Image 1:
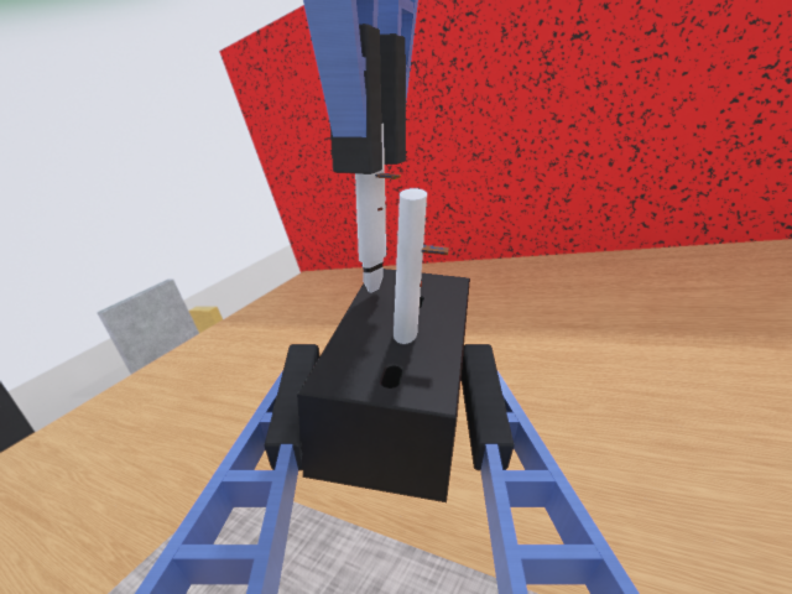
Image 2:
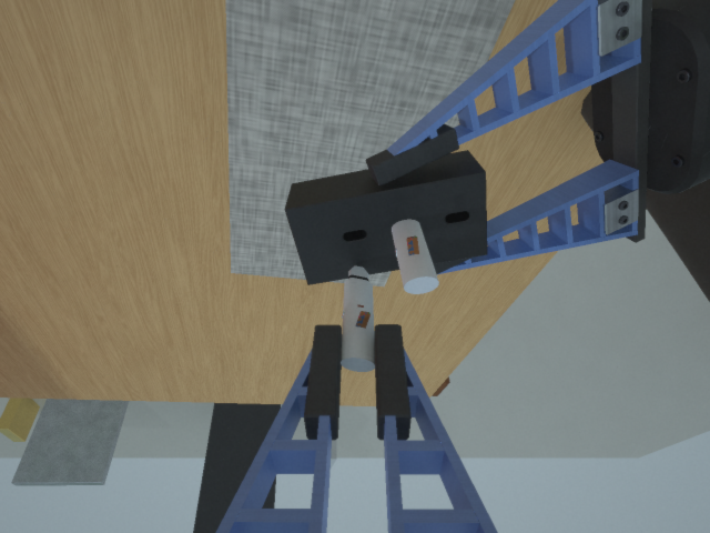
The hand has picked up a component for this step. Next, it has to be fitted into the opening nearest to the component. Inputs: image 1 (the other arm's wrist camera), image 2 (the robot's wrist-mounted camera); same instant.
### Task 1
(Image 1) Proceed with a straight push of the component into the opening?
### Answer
No. Swing the component's back end 2.9° to the right and 3.1° nearer to the camera, pivoting on its leading end. Turn it 24.5° anticlockwise, as seen from its back end. Move the component 14 mm to the right and 3 mm nearer to the camera. Then guide it straight in.
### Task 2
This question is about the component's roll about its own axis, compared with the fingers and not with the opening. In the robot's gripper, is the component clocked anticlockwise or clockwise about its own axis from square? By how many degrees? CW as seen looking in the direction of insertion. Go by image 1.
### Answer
14.7° clockwise
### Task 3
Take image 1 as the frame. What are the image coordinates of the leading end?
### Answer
(373, 290)
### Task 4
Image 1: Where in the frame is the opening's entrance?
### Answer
(415, 301)
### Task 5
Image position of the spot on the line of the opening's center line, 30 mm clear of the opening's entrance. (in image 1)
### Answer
(421, 209)
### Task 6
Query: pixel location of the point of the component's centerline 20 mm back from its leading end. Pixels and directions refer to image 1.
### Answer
(371, 229)
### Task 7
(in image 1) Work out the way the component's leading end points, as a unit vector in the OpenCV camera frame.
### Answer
[0.01, 0.92, 0.39]
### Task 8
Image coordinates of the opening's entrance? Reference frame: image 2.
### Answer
(354, 236)
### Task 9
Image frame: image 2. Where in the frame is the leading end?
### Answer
(358, 268)
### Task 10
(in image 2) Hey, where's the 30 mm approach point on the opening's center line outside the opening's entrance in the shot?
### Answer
(356, 279)
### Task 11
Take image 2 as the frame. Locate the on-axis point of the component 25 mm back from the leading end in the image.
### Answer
(358, 309)
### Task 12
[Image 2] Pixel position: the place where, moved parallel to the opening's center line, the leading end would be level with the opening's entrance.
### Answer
(358, 265)
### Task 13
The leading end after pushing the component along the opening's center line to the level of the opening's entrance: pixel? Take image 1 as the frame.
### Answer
(373, 295)
